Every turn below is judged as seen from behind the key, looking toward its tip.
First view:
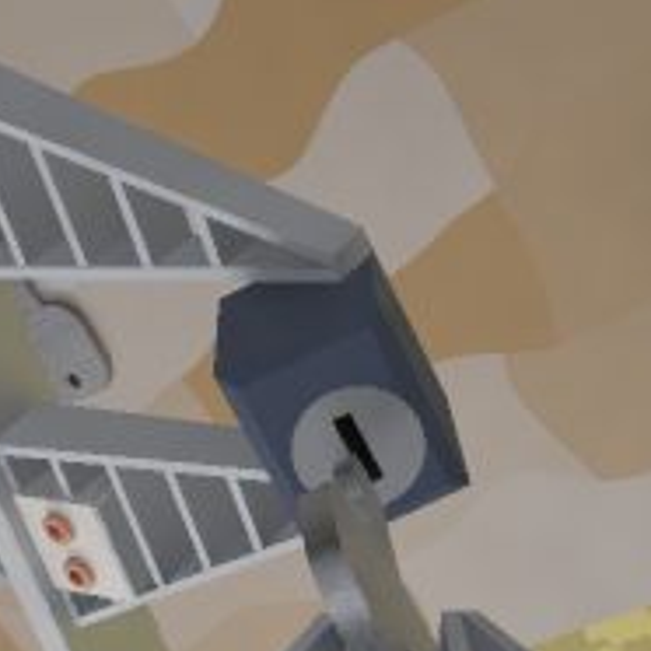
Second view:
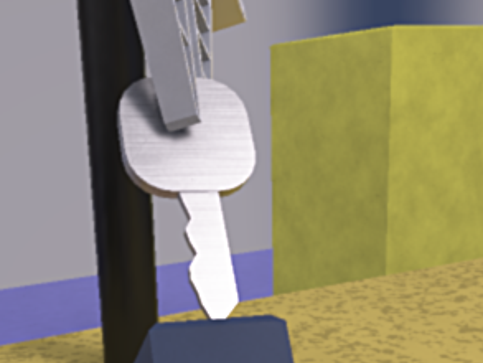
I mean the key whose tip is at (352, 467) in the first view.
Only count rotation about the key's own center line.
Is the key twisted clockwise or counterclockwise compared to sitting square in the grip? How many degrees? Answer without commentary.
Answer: Counterclockwise, 30 degrees
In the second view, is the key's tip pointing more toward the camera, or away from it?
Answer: Toward
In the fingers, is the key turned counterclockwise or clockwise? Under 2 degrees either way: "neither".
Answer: Counterclockwise
